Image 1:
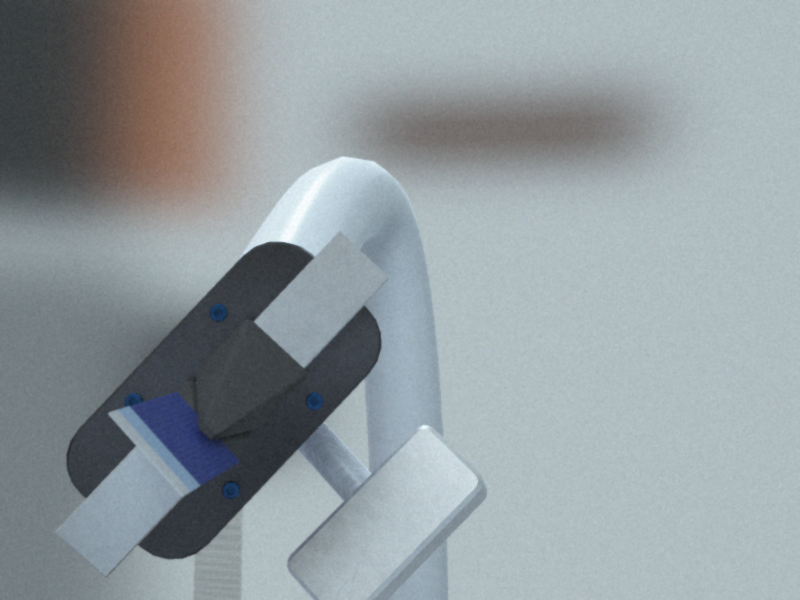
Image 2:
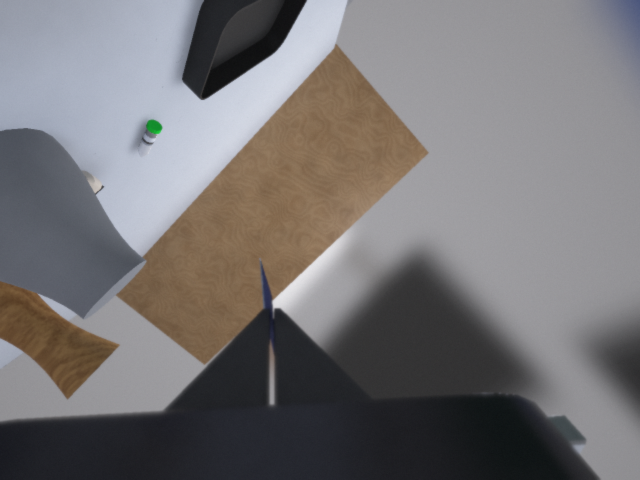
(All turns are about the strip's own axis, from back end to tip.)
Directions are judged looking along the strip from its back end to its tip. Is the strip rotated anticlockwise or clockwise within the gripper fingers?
Anticlockwise

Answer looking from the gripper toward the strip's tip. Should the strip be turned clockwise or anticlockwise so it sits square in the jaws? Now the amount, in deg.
4 deg clockwise

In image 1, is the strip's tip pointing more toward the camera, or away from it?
Toward

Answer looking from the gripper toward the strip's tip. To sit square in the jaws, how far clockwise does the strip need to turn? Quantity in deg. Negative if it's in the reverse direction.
4
